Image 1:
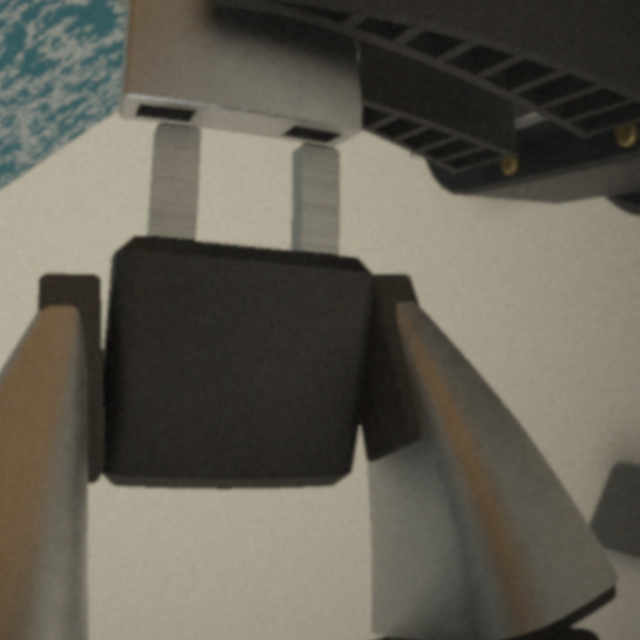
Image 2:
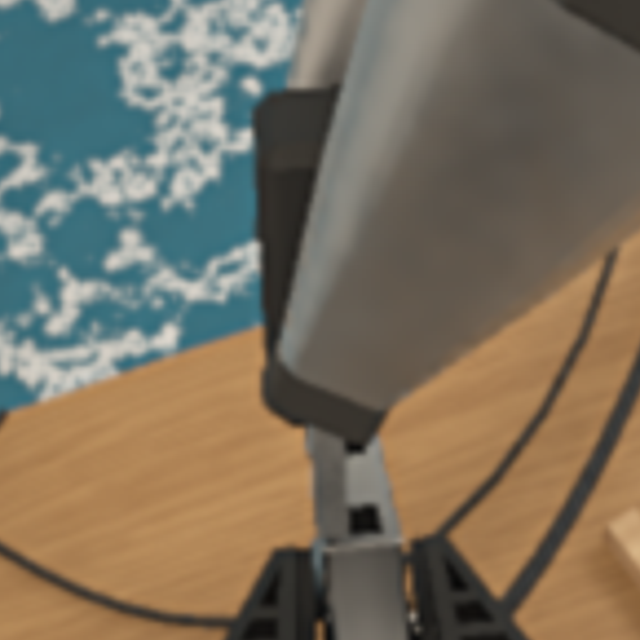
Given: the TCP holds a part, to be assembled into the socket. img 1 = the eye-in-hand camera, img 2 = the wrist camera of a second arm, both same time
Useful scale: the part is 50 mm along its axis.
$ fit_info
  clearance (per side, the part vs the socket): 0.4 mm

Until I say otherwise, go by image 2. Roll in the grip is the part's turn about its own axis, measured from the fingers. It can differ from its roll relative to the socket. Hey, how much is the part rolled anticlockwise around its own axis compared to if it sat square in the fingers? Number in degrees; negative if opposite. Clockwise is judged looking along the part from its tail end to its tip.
0
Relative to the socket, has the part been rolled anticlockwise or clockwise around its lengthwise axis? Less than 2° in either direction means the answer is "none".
none
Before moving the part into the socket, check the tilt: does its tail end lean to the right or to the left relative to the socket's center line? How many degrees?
3° right
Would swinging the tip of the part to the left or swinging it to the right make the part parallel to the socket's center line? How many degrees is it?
3° right
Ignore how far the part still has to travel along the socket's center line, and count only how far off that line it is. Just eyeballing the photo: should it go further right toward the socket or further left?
It should go further right.
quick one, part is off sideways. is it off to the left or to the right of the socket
to the left
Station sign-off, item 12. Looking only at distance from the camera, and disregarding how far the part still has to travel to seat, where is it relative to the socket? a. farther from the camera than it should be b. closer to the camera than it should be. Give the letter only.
b
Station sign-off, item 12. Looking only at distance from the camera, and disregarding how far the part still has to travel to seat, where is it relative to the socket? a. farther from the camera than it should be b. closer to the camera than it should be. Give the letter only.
b
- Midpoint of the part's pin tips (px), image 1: (249,137)
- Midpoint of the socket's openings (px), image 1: (241,123)
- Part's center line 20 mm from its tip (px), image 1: (244,272)
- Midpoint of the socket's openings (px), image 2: (351,479)
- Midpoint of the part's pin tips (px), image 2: (324,486)
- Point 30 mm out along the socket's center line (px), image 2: (333,268)
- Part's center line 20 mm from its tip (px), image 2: (318,346)
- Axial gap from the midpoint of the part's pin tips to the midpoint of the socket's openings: 1 mm
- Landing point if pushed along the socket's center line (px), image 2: (325,491)
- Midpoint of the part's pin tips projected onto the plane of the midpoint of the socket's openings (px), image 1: (249,132)
